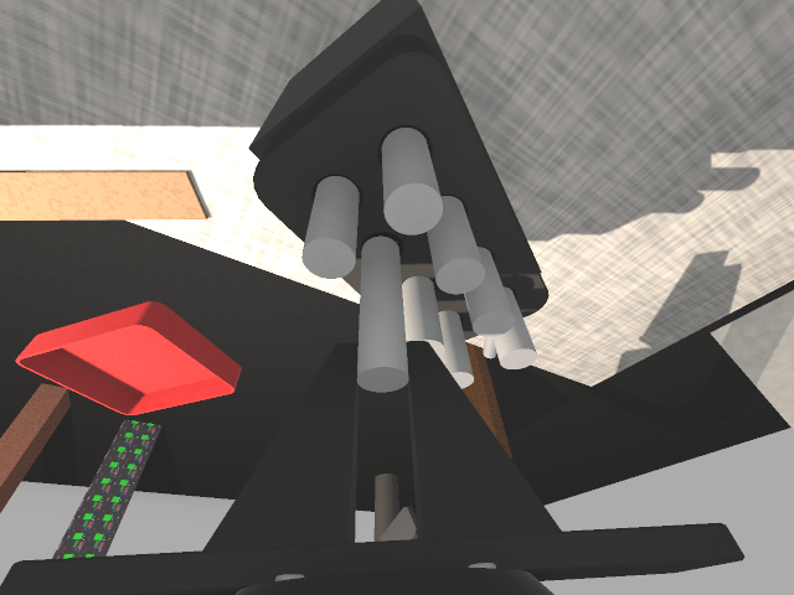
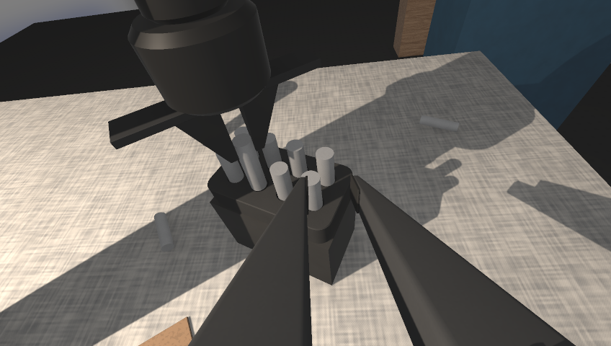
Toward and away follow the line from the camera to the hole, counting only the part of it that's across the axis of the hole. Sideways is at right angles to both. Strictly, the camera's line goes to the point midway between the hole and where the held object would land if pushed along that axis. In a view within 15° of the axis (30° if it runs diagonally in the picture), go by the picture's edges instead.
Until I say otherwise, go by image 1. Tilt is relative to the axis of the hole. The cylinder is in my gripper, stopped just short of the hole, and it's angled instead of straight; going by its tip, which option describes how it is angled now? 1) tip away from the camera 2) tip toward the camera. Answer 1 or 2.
2

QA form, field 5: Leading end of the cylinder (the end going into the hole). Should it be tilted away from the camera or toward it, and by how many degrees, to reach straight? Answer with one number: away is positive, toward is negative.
1.9°

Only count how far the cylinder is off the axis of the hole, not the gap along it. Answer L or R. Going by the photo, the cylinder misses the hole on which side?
L
